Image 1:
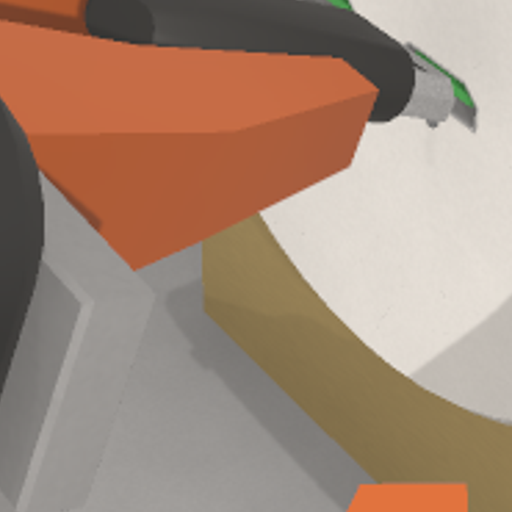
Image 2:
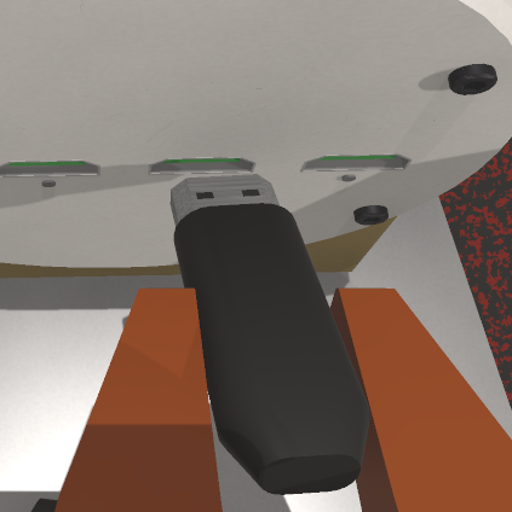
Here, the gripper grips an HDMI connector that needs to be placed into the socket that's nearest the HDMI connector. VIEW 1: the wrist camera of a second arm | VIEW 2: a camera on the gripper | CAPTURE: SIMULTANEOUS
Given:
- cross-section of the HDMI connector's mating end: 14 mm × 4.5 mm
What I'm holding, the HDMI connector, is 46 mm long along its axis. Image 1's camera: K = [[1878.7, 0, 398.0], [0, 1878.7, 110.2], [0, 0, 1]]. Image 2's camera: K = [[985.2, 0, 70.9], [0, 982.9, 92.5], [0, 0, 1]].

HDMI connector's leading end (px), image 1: (413, 75)
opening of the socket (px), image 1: (435, 82)
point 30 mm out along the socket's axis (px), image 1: (222, 170)
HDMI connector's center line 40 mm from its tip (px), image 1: (164, 30)
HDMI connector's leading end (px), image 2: (220, 187)
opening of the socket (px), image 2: (202, 165)
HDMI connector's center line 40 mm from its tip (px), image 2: (294, 424)
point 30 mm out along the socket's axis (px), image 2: (219, 377)
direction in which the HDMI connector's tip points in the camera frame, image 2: [-0.06, -0.54, 0.84]
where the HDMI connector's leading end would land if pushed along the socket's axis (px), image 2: (217, 154)
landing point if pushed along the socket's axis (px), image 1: (447, 61)
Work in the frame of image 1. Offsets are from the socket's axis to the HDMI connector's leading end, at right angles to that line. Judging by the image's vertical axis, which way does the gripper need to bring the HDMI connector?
Down
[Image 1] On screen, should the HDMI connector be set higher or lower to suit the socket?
lower
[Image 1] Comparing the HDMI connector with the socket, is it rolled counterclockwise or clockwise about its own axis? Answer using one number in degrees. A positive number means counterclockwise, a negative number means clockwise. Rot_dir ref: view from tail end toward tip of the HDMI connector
-1
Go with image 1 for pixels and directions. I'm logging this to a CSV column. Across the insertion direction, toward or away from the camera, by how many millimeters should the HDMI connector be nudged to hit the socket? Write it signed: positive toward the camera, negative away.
-4.0
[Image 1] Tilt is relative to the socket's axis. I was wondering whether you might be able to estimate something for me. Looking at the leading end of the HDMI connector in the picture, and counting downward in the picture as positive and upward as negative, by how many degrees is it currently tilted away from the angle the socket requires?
+19°
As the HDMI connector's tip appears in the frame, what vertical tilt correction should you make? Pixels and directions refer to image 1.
Tip tilted up
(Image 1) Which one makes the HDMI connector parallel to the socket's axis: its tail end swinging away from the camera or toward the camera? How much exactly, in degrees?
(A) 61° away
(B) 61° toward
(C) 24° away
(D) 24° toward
C
